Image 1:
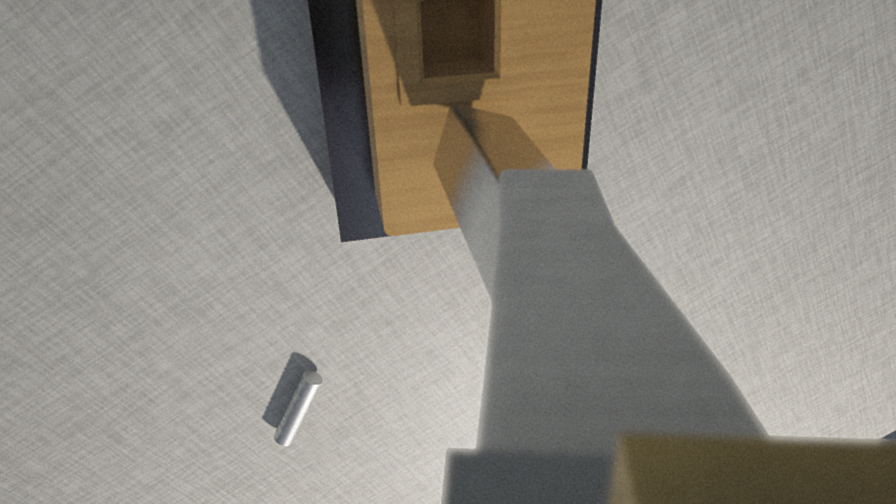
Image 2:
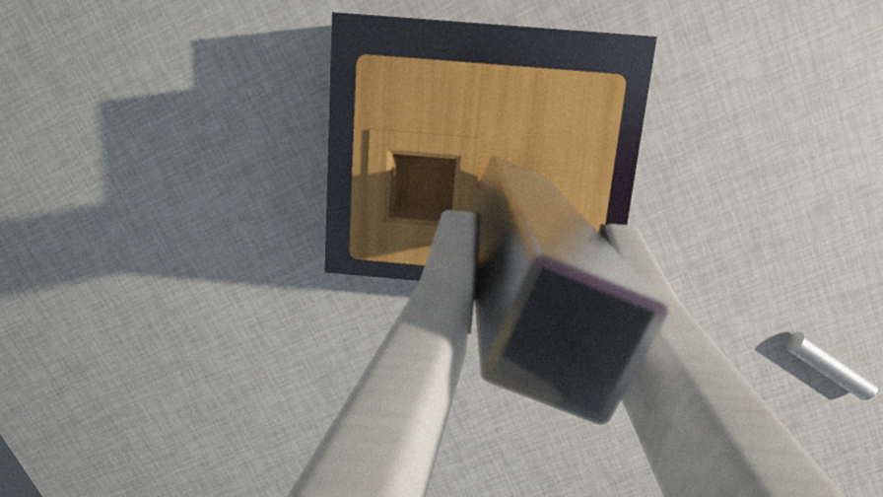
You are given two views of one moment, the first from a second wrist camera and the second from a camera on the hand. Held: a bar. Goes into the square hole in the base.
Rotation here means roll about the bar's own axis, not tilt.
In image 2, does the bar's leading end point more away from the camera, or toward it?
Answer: Away

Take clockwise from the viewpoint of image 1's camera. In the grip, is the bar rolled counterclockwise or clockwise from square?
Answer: Clockwise
